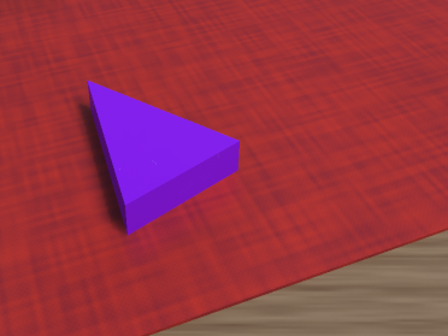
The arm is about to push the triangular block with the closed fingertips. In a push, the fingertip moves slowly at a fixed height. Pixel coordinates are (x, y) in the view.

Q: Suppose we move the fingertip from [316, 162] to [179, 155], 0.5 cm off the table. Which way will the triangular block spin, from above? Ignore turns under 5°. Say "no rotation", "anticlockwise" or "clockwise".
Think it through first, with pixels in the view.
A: In the view, it goes mostly left.
The center of mass is at [149, 151].
The push's line passes through the center of mass.
Pushing left, through the center of mass, slides it with almost no turn.
Answer: no rotation
